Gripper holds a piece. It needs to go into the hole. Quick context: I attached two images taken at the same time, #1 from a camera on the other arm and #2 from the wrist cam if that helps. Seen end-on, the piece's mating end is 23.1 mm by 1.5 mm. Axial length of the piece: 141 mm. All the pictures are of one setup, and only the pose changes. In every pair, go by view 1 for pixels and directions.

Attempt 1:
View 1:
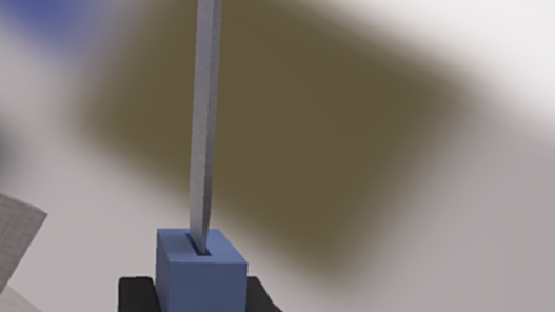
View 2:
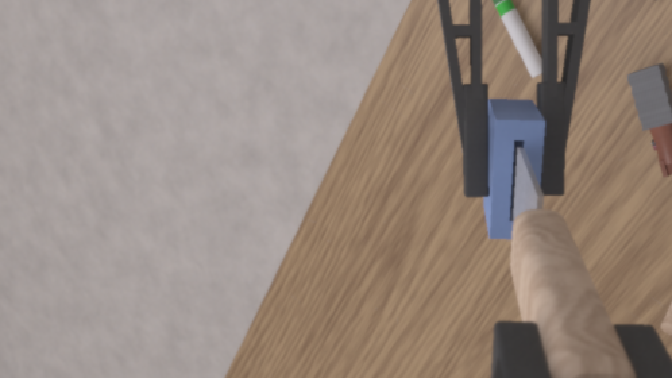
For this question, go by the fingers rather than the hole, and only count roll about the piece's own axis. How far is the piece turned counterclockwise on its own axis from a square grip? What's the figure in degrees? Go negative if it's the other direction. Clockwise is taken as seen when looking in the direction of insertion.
0
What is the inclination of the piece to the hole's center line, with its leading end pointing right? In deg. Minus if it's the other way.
0
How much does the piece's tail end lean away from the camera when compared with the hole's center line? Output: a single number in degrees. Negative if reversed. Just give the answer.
0
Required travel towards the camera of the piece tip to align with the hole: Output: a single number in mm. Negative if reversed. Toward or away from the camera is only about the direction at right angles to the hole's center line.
0.0
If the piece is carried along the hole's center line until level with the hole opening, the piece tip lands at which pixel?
x=197, y=243
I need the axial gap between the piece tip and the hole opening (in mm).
0.1

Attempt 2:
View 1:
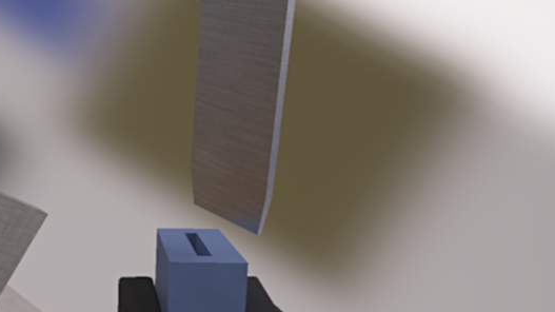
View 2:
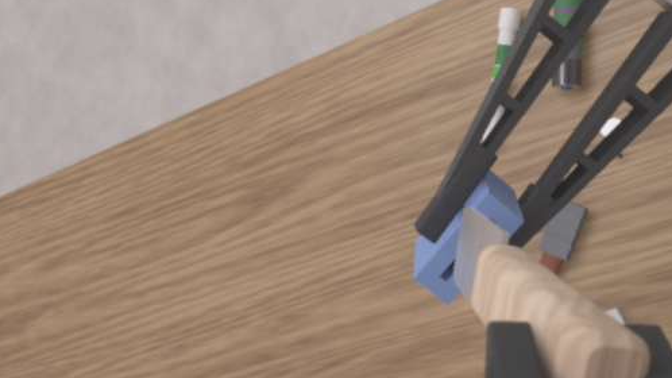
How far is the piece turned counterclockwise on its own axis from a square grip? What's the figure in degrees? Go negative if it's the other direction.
-7
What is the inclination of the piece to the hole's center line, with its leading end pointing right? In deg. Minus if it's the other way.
-1
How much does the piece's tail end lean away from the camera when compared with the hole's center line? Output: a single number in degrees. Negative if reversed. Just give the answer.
-12
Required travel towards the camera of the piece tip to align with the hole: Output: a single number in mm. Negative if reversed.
-1.0
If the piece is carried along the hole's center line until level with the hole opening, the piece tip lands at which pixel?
x=223, y=245
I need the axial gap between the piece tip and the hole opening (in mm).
5.6

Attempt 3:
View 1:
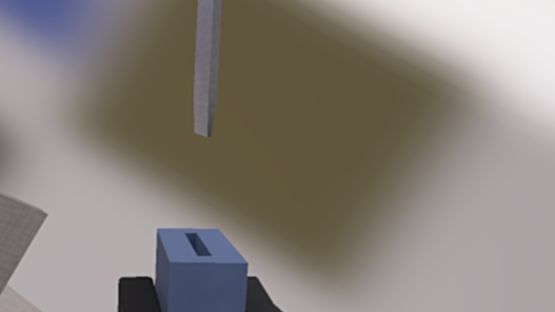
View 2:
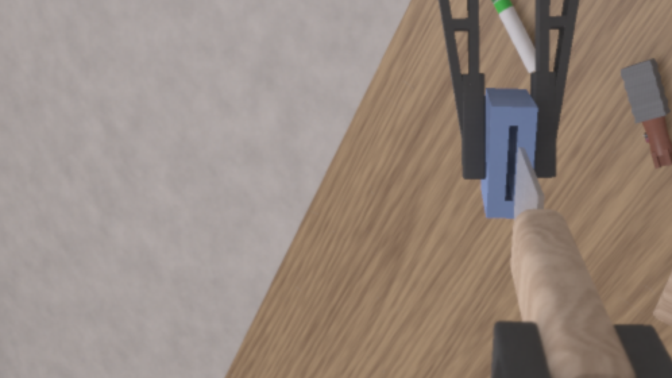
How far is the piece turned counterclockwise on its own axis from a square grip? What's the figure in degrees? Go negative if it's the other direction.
0
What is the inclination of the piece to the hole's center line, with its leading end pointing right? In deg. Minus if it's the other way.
0
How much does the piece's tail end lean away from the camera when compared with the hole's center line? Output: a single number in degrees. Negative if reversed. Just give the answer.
0
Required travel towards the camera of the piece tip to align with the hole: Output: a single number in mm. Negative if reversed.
-0.2
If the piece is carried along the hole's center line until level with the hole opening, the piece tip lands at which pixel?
x=196, y=243
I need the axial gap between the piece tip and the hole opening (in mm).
22.1

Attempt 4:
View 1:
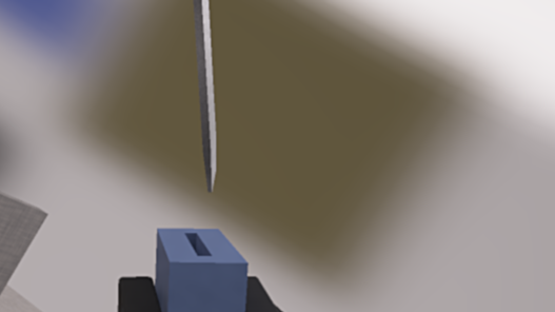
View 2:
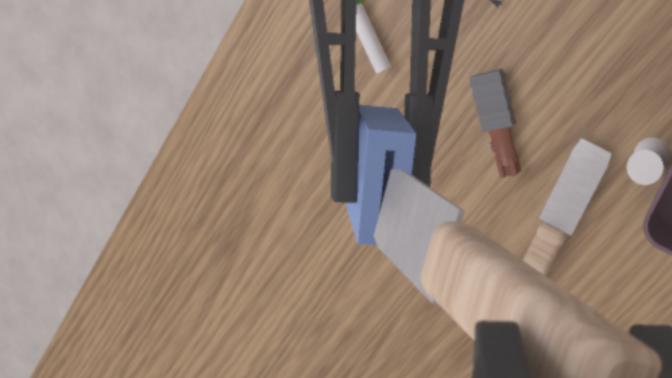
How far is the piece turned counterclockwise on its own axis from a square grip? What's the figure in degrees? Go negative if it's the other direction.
-15
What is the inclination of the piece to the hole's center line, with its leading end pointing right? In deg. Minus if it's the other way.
6
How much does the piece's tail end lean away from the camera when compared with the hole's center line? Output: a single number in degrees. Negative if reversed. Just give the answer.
-6
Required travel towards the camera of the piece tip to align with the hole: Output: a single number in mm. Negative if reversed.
0.7
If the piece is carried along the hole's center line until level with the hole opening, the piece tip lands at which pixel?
x=208, y=243
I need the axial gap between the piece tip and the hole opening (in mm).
12.9

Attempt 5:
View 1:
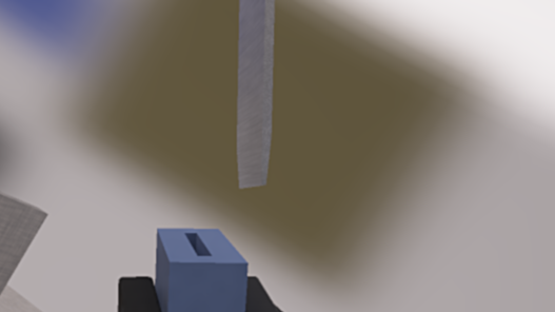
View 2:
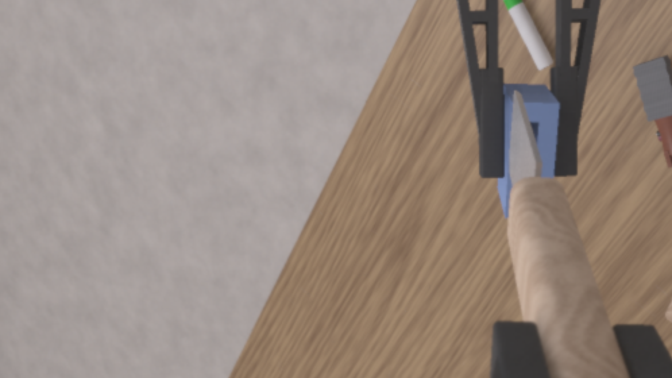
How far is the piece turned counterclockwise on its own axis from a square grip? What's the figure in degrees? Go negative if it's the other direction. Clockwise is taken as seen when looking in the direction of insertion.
0
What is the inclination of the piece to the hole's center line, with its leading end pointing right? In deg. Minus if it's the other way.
2
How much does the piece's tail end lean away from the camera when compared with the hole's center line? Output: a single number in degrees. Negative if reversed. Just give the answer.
8
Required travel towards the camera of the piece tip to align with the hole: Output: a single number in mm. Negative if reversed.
-12.2
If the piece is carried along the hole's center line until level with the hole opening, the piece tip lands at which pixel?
x=246, y=258
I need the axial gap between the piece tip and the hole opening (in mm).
13.4

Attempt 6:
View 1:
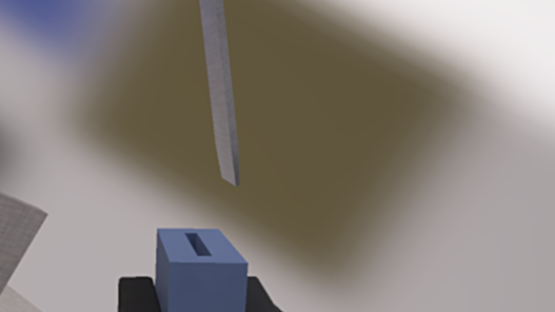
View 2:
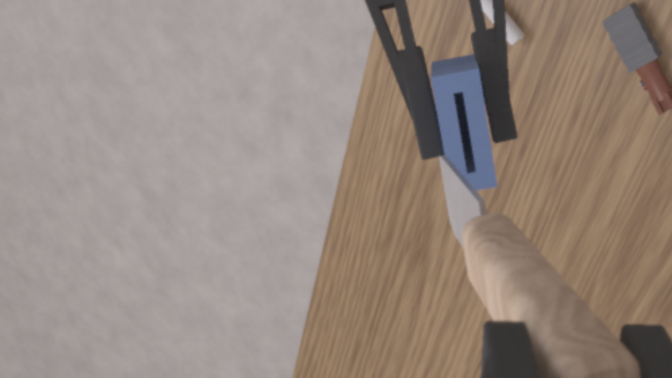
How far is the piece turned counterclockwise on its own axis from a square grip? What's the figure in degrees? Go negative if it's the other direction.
11
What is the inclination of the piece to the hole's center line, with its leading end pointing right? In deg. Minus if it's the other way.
10
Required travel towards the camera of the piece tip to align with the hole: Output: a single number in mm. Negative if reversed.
14.1
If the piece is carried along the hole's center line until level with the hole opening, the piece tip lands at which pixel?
x=227, y=232
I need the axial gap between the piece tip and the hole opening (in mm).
11.5
